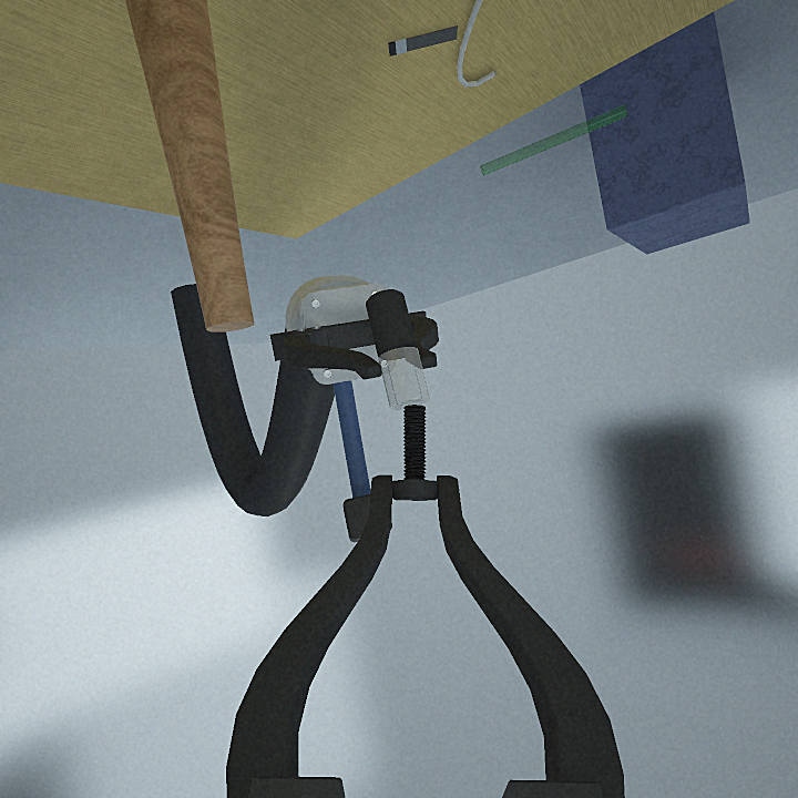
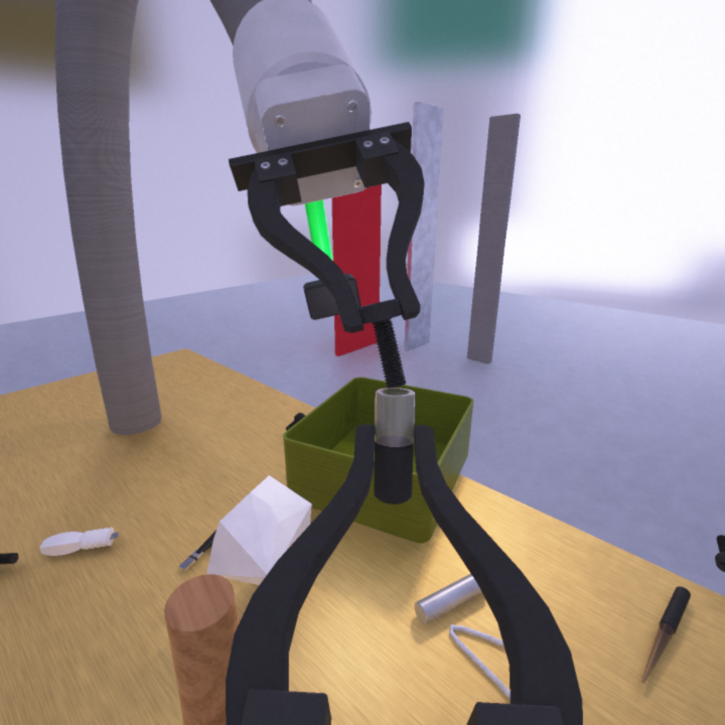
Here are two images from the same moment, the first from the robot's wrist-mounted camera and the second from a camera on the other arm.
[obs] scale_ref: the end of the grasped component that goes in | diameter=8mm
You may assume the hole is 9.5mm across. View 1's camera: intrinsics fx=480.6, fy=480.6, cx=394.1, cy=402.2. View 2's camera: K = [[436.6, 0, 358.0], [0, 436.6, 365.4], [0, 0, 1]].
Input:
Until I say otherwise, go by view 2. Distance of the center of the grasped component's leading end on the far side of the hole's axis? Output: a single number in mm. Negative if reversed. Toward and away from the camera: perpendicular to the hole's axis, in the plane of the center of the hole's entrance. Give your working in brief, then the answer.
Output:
View 2: tip at (396,385), hole at (395,391)
View 1: tip at (414,407), hole at (410,404)
Let g be the gap along the axis, d the offset away from view 2's camera, and s the offset to the right in view 2
s ≈ 0.4 mm
In view 2 it looks 2.5 mm out along the axis: 0.98 g + 0.21 d = 2.5
In view 1 it looks 1.3 mm out along the axis: 0.98 g - 0.18 d + 0.05 s = 1.3
Solving: g = 1.9 mm, d = 3.1 mm
Answer: 3.1
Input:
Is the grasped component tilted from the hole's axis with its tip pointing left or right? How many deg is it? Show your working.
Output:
Tip at (396,385)
30 mm back along its center line: (378,307)
If it were straight, that would be at (398,305)
The difference has a component of 19.3 px left
At about 2.71 px/mm, that's 19.3 / 2.71 = 7.1 mm
Its rear end leans asin(7.1 / 30) = 14° that way, so its tip points right
Answer: 14° right
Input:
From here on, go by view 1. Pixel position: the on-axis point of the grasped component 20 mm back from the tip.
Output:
(414,464)
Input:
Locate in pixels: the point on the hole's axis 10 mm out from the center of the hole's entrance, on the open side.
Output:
(417,431)
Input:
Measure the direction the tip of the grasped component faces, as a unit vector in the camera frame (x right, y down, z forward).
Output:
[0.01, -0.97, 0.23]
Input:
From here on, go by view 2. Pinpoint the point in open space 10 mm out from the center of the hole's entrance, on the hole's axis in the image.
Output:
(395,365)
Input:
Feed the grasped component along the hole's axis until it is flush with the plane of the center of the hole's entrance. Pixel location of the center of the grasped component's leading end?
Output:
(396,390)
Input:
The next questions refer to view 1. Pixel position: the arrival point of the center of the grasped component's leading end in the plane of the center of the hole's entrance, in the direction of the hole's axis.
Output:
(413,401)
